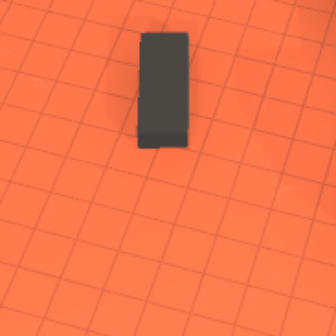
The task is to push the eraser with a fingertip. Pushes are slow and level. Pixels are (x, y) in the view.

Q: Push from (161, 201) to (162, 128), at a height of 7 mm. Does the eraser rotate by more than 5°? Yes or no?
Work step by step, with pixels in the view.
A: In the view, it goes mostly up.
The center of mass is at (163, 89).
The push's line passes through the center of mass.
Pushing up, through the center of mass, slides it with almost no turn.
Answer: No
